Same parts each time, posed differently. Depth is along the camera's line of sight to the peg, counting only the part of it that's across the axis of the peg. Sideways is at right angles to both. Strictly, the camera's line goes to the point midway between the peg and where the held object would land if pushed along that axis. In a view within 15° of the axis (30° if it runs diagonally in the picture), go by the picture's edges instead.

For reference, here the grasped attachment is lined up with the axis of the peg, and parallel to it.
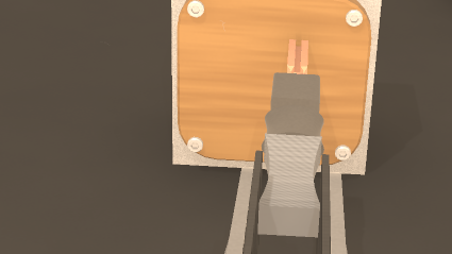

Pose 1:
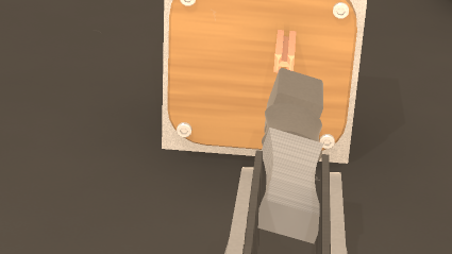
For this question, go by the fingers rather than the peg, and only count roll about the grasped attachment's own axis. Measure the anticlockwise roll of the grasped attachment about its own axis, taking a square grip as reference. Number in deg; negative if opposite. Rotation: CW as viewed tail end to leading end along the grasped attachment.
-15.2
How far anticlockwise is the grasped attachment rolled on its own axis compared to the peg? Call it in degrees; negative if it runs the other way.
-13.7
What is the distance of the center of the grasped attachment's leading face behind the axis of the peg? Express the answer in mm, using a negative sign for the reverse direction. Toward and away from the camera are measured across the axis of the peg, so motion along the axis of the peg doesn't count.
-1.4
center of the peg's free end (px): [283, 65]
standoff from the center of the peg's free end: 20.7 mm

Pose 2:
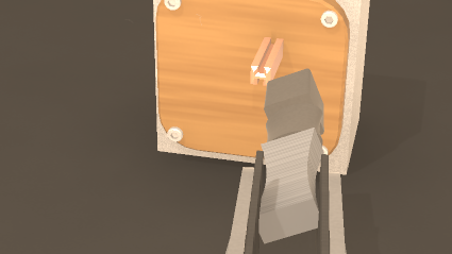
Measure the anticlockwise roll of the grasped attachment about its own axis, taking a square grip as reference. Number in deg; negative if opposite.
+23.1
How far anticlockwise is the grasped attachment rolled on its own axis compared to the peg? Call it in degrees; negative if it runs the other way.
+23.1
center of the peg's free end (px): [259, 77]
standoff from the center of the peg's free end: 7.3 mm

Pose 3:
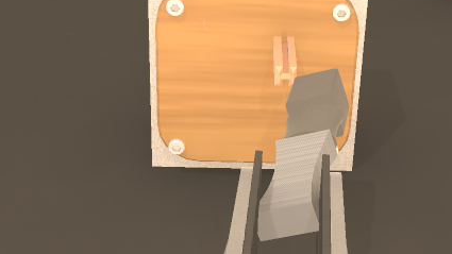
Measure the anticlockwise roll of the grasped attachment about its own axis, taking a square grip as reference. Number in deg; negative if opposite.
+20.3
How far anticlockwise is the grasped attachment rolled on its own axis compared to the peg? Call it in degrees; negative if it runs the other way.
+20.4
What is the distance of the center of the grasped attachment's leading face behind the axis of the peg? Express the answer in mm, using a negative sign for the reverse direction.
+4.4
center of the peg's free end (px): [285, 78]
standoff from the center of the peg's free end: 1.5 mm

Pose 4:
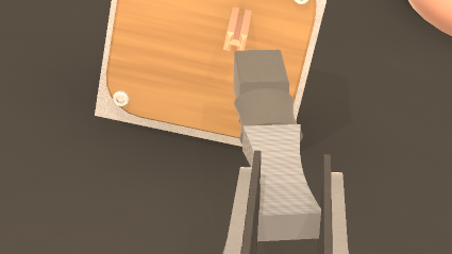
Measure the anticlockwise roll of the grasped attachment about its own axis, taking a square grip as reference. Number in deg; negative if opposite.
-0.7
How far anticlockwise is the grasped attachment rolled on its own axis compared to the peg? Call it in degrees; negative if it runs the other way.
+9.9
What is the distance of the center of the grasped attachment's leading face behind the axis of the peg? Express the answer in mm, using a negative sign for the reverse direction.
+0.7
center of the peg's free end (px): [234, 44]
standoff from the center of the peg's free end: 12.1 mm
